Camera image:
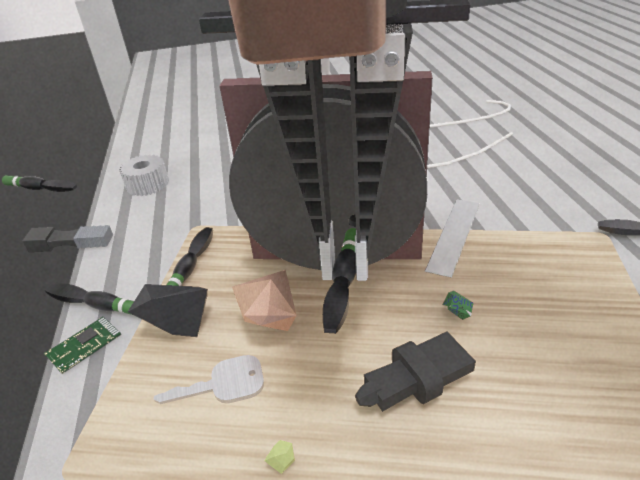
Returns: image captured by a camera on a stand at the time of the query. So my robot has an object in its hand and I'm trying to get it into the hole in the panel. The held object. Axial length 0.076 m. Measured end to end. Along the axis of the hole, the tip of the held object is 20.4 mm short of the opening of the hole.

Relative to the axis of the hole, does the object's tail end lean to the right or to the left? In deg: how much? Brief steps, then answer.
Tip at (353, 234)
50 mm back along its center line: (339, 292)
If it were straight, that would be at (349, 296)
The difference has a component of 10.2 px to the left
At about 2.06 px/mm, that's 10.2 / 2.06 = 5.0 mm
Its tail end leans asin(5.0 / 50) = 6° that way, so its tip points to the right
Final answer: 6° left

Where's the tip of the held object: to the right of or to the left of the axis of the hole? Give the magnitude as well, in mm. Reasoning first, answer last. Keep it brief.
Tip at (353, 234), hole at (356, 221)
Gap along the axis ≈ 20.4 mm
Pushed straight in, it lands at (354, 213)
Its miss has a component of 1.8 px to the left
Scale that way ≈ 1.68 px/mm
Offset = 1.8 / 1.68 = 1.1 mm
Final answer: 1.1 mm left

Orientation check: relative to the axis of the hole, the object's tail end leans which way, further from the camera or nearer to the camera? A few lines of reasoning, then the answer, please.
If it were straight, the object would be seen about 37° from end-on
It's seen about 36° from end-on
Its tail end leans 37 - 36 = 1° nearer to the camera, so its tip points further from the camera
Final answer: nearer

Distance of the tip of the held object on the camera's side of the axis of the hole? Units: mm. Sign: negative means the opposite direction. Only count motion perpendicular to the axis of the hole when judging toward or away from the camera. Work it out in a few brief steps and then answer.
Tip at (353, 234), hole at (356, 221)
Gap along the axis ≈ 20.4 mm
Pushed straight in, it lands at (354, 213)
Its miss has a component of 7.6 px nearer to the camera
Scale that way ≈ 1.37 px/mm
Offset = 7.6 / 1.37 = 5.5 mm
Final answer: 5.5
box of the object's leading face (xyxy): [346, 228, 360, 240]
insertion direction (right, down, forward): [0.09, -0.61, 0.78]
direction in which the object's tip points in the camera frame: [0.19, -0.57, 0.80]
